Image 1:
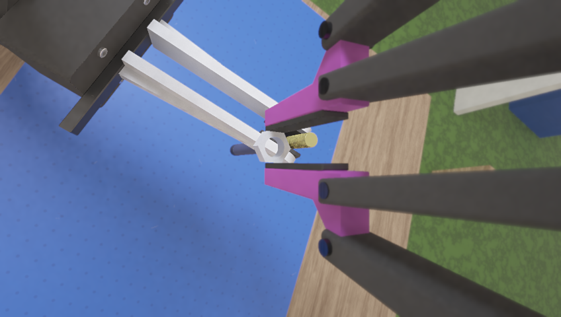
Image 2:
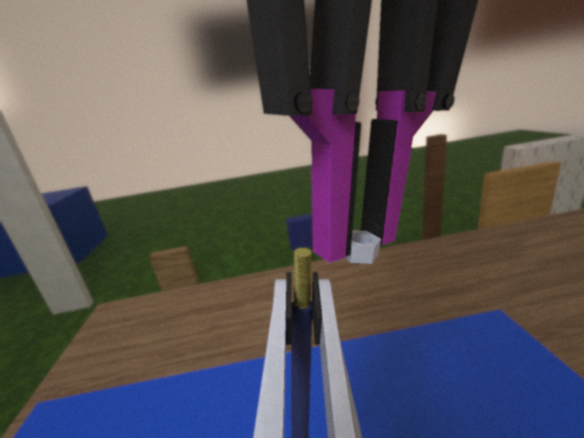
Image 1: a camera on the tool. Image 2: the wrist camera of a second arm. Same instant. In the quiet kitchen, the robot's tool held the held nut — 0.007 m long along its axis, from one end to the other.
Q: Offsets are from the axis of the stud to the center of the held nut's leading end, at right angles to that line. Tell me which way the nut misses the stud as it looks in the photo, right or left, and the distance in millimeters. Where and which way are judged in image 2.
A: Right, 21.8 millimeters
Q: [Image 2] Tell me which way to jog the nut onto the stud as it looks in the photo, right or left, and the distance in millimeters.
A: Left, 21.8 millimeters
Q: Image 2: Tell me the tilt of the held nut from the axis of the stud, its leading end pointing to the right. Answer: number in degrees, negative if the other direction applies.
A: -2.8
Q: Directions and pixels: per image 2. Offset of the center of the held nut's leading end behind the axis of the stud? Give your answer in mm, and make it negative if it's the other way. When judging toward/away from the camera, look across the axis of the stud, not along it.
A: -18.4
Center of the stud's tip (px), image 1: (311, 139)
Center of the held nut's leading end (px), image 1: (268, 147)
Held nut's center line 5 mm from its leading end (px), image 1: (273, 147)
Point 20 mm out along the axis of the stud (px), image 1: (334, 136)
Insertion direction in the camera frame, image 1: [-0.43, 0.01, 0.90]
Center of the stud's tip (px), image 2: (302, 251)
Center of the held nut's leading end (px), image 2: (357, 254)
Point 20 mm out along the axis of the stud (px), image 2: (303, 209)
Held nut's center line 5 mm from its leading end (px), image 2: (359, 242)
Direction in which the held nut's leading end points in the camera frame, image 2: [-0.05, 0.93, 0.38]
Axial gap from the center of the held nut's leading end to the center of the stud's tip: 10.2 mm
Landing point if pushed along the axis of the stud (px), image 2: (355, 278)
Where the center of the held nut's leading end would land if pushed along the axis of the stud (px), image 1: (260, 148)
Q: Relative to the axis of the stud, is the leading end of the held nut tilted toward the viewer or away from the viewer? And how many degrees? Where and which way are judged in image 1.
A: Away, 1.9 degrees
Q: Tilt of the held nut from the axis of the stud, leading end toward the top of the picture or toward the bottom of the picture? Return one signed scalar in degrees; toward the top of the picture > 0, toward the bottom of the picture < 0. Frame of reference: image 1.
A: +2.0
